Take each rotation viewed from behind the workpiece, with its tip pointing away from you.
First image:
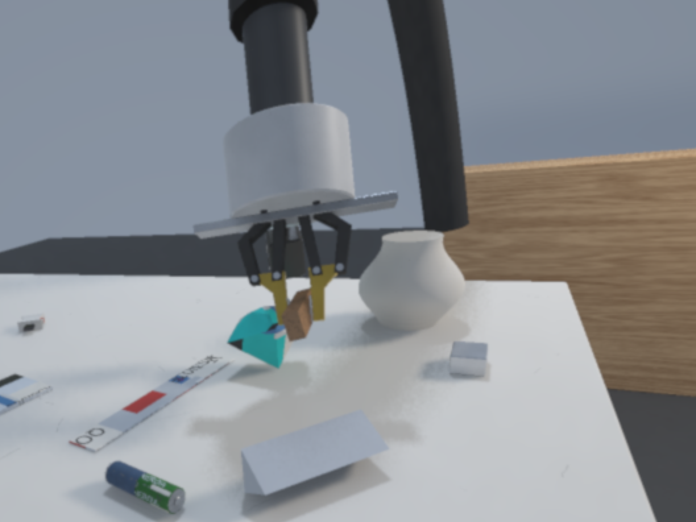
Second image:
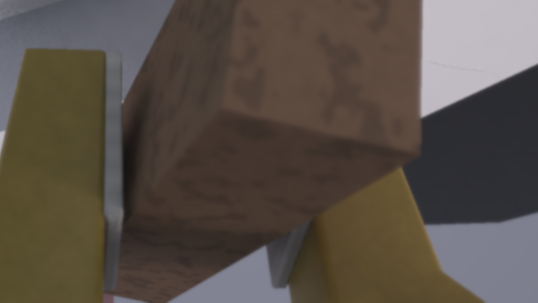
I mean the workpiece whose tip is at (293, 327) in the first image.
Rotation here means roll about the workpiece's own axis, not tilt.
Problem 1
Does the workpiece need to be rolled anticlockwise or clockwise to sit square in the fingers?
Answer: Anticlockwise
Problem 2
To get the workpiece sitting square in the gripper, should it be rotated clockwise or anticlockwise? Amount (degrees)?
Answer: Anticlockwise, 10°
